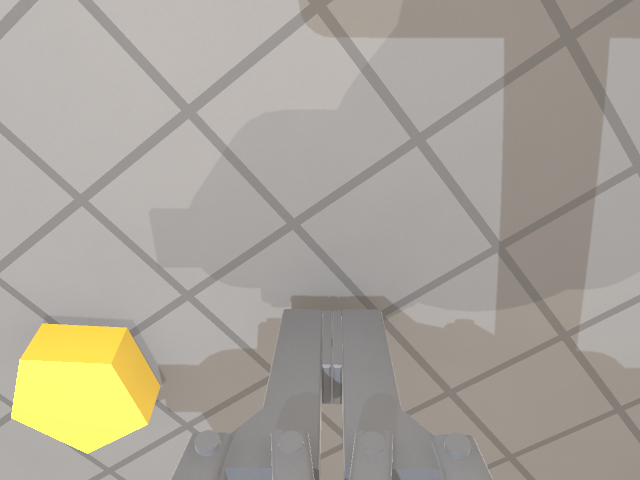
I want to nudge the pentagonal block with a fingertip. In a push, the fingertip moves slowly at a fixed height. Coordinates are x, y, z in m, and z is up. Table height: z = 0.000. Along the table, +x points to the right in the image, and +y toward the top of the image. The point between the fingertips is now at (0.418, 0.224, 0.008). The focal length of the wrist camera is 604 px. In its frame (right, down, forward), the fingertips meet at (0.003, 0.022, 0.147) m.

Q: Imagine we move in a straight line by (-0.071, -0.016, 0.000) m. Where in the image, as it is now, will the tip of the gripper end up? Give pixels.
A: (57, 371)

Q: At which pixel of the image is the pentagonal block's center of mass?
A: (85, 386)

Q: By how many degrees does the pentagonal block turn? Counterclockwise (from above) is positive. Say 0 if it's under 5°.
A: 53
